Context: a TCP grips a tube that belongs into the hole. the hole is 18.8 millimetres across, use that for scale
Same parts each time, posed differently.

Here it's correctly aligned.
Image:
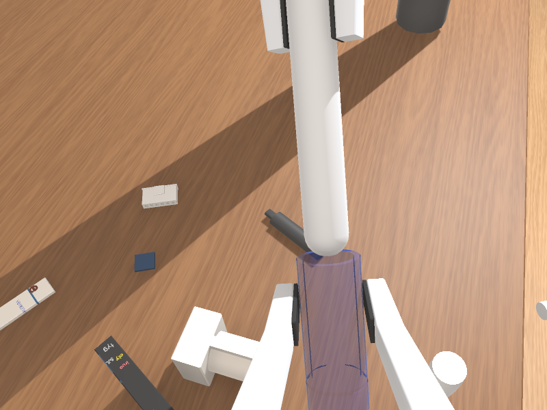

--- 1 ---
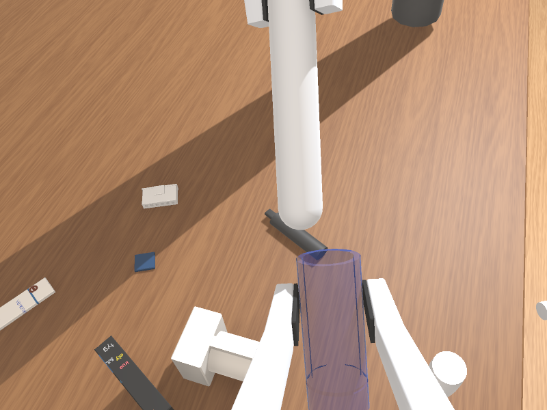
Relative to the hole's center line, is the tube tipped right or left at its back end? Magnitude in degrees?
Right, 1.9 deg
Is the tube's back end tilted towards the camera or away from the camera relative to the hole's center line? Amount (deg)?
Away, 1.4 deg
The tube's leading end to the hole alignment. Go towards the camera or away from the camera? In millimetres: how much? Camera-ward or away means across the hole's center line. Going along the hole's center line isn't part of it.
0 mm
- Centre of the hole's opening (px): (328, 256)
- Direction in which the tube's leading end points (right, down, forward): [0.05, 0.99, 0.12]

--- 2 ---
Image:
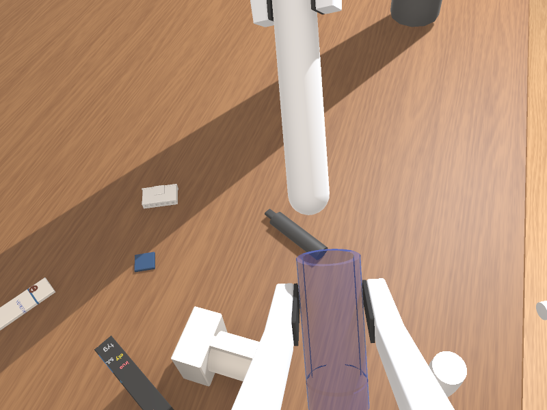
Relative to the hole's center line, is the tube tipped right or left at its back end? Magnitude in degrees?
0.0 deg
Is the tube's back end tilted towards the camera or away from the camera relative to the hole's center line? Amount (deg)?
0.0 deg
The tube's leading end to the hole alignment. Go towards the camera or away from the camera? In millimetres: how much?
Towards, 14 mm
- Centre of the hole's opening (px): (328, 256)
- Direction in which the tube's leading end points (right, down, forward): [0.09, 0.99, 0.14]
